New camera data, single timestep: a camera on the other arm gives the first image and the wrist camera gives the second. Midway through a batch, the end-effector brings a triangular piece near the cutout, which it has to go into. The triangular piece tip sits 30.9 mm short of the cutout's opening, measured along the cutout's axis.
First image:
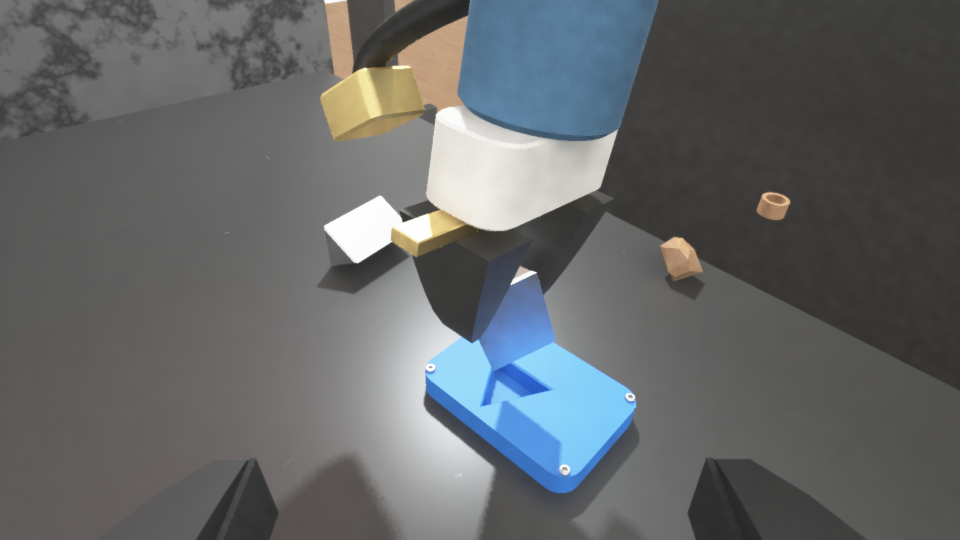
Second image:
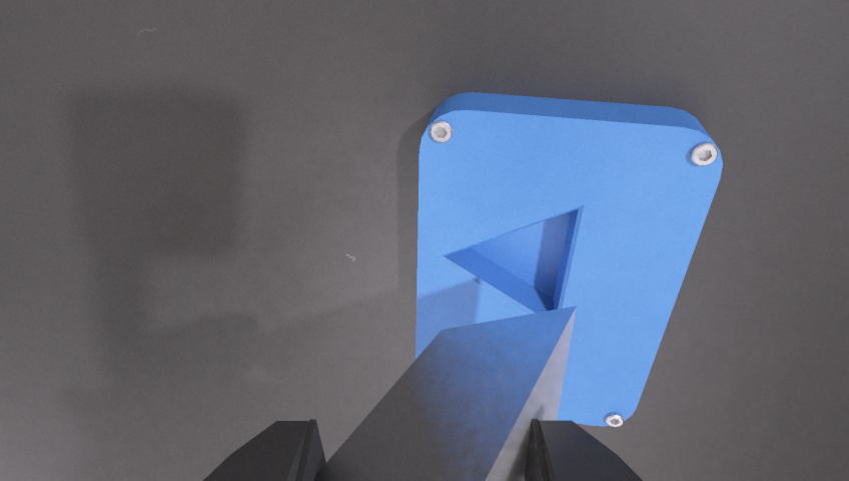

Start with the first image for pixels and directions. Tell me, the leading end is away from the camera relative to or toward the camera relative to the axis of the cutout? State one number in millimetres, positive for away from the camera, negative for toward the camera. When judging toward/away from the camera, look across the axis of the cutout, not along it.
-0.8
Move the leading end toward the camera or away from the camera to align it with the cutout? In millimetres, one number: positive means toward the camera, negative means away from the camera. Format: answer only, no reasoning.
-0.8
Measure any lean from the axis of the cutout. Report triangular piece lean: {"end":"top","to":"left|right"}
{"end":"top","to":"left"}
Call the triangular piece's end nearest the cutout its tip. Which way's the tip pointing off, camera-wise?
Away from the camera.
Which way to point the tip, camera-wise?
Toward the camera.
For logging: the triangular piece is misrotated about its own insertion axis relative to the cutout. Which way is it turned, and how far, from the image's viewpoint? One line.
counterclockwise 2 degrees
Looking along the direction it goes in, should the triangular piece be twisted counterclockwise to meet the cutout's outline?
No.
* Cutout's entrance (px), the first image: [509, 381]
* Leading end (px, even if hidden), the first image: [517, 342]
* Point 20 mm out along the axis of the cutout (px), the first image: [512, 355]
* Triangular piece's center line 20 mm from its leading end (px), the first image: [508, 320]
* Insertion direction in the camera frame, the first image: [-0.03, 0.79, 0.61]
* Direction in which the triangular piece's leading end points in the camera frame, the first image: [0.25, 0.64, 0.73]
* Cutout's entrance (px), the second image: [524, 268]
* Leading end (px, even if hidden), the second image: [522, 354]
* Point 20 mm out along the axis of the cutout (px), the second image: [522, 315]
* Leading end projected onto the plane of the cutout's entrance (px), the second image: [524, 274]
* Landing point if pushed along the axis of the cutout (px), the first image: [513, 382]
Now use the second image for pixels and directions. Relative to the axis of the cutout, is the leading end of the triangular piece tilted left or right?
Right
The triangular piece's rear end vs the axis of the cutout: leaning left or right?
Left
